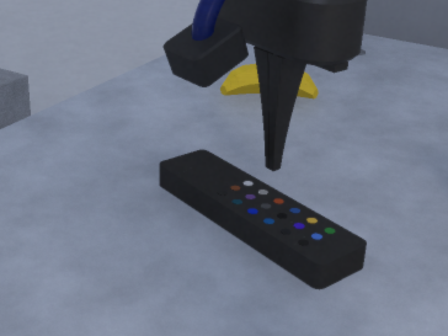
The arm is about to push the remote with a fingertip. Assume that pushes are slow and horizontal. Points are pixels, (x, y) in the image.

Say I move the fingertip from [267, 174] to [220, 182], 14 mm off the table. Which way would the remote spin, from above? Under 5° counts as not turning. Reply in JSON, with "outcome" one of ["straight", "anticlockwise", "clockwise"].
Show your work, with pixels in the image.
In the image, it goes mostly left.
The center of mass is at [253, 210]. Projected to the push's height, it's at [253, 204].
The push's line passes above the center of mass.
Pushing left, above the center of mass, turns it counterclockwise.
Answer: {"outcome": "anticlockwise"}
